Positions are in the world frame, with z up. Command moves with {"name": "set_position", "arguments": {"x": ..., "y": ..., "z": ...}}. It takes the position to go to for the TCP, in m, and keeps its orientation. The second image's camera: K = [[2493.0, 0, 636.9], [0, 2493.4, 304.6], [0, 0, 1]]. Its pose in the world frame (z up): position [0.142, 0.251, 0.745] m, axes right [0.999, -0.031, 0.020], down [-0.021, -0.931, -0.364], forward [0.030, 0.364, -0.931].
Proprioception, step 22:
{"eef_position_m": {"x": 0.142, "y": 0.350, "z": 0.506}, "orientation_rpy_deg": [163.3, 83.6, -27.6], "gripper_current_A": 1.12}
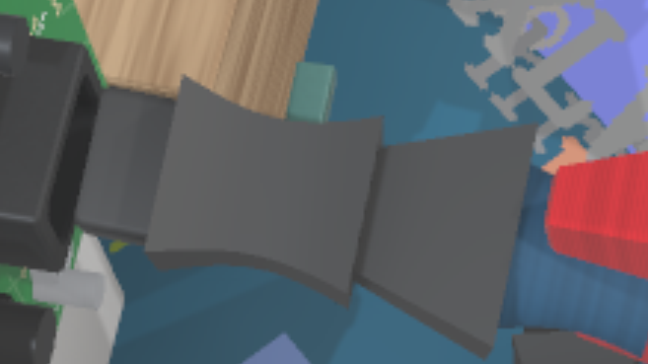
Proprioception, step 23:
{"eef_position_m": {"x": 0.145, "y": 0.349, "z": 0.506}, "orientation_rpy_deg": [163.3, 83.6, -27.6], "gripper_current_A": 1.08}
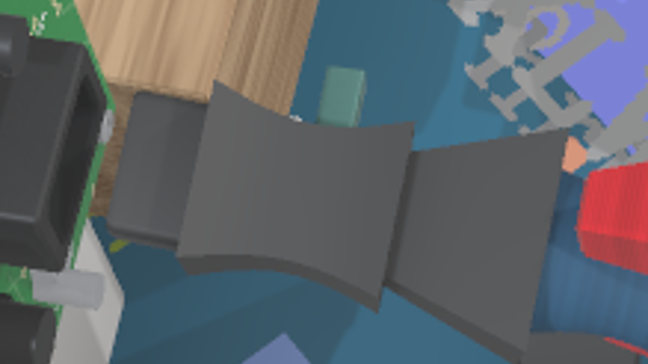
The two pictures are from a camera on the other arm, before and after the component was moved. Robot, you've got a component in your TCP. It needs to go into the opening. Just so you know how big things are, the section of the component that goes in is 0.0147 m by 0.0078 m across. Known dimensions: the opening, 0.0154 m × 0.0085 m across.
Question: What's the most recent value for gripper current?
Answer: 1.08 A

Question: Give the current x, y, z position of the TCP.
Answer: {"x": 0.145, "y": 0.349, "z": 0.506}
